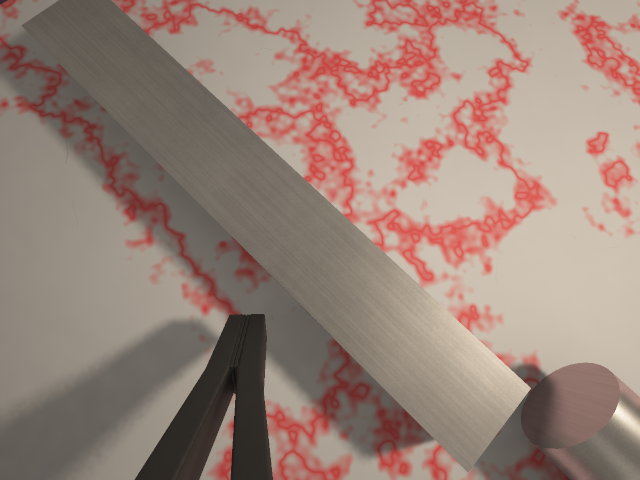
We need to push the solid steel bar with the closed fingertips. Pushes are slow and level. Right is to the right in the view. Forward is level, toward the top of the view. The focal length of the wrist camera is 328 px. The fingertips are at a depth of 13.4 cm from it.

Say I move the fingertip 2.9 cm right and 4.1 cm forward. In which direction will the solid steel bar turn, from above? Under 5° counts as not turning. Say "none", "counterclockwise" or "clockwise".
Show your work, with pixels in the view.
The push goes from [248, 327] to [319, 231].
In the view, it goes mostly up.
The center of mass is at [254, 199]. Projected to the push's height, it's at [251, 193].
The push's line passes right of the center of mass.
Pushing up, right of the center of mass, turns it counterclockwise.
Answer: counterclockwise
